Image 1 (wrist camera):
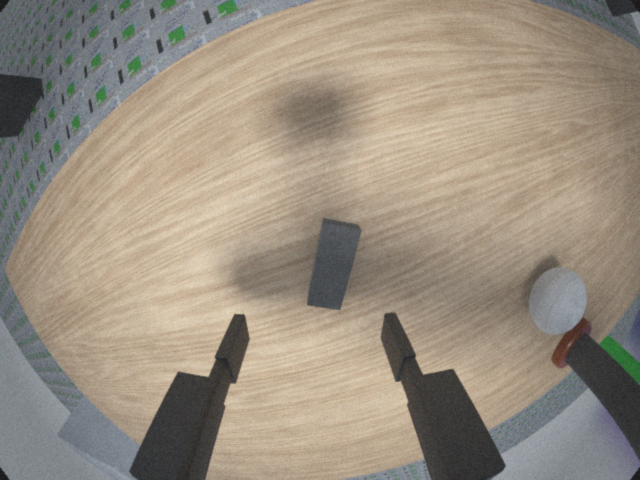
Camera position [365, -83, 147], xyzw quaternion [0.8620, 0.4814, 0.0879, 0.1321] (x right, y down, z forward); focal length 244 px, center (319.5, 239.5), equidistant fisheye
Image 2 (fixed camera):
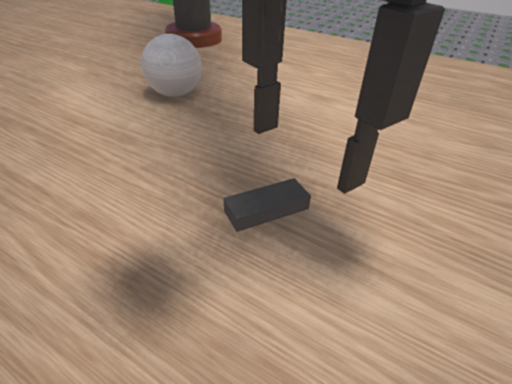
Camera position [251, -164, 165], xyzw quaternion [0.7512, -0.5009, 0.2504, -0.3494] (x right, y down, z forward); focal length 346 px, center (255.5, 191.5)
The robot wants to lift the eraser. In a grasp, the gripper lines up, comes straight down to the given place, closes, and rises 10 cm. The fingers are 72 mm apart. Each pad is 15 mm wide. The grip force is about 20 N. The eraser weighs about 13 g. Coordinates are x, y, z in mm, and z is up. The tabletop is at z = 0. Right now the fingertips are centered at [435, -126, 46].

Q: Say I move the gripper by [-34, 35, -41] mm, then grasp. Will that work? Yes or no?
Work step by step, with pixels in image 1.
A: Open fingertips: [274, 222] and [391, 222]
Their height above the table: 5 mm
Way in: clear.
The fingers overlap it by 7 mm from their tips.
Width at the pads: 22 mm
Once gripped, the pads press on it head-on.
Weight: about 13 g
Center of mass: [332, 266], 26 mm horizontally from the middle of where it's gripped
The pads can hold that.
Answer: Yes

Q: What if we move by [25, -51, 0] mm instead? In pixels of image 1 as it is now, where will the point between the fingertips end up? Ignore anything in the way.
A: [269, 383]

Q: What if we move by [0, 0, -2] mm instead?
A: [314, 326]

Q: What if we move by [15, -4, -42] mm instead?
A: [321, 307]

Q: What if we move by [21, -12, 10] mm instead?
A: [317, 372]
